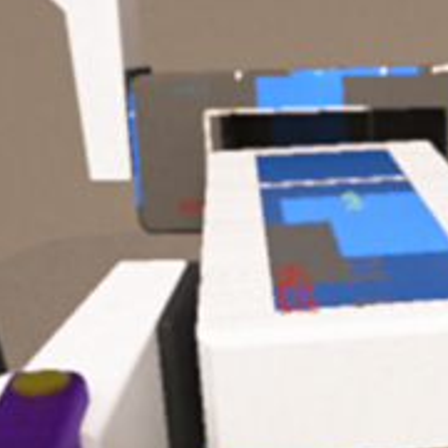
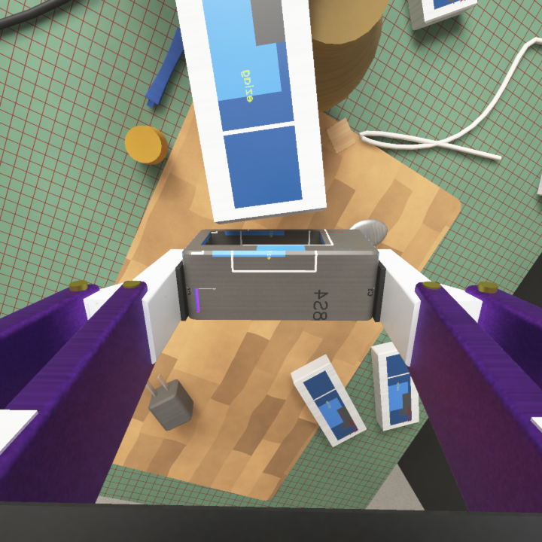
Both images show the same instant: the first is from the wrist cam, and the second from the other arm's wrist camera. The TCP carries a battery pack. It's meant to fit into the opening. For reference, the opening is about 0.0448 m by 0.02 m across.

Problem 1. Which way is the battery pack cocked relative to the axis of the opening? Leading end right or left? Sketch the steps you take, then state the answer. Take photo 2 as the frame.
Leading end at (270, 215)
50 mm back along its center line: (252, 73)
If it were straight, that would be at (269, 68)
The difference has a component of 17.9 px left
At about 2.91 px/mm, that's 17.9 / 2.91 = 6.2 mm
Its rear end leans asin(6.2 / 50) = 7° that way, so its leading end points right
Answer: Right

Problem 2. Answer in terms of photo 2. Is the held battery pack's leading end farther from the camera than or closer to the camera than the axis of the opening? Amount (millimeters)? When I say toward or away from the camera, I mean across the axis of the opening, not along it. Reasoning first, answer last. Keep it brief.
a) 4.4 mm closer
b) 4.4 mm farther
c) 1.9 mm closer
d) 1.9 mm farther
Leading end at (270, 215), opening at (264, 237)
Gap along the axis ≈ 7.4 mm
Pushed straight in, it lands at (271, 234)
Its miss has a component of 3.0 px farther from the camera
Scale that way ≈ 0.68 px/mm
Offset = 3.0 / 0.68 = 4.4 mm
Answer: b

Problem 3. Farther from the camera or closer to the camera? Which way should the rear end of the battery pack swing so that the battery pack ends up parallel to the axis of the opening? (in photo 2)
Closer
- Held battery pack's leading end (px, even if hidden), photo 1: (320, 188)
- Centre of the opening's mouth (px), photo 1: (334, 160)
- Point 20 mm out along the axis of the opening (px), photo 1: (330, 171)
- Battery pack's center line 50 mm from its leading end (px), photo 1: (347, 263)
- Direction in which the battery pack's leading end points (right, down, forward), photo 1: [-0.13, -0.35, 0.93]
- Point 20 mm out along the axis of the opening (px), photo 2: (263, 184)
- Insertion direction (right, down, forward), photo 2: [0.01, 0.93, 0.36]
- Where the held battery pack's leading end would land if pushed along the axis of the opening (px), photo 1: (322, 184)
